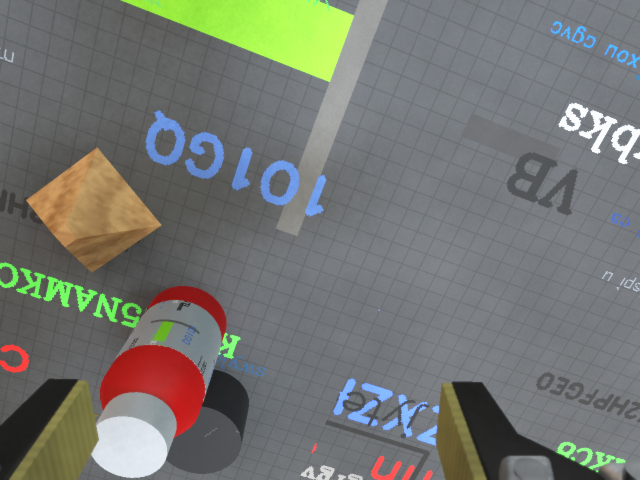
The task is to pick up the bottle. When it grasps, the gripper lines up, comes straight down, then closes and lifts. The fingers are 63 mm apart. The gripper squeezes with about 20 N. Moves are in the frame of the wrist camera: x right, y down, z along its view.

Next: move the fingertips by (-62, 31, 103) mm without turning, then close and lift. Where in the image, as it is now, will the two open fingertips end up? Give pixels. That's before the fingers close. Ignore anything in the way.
(48, 403) and (214, 404)

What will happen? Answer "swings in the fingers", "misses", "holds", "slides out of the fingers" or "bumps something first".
holds
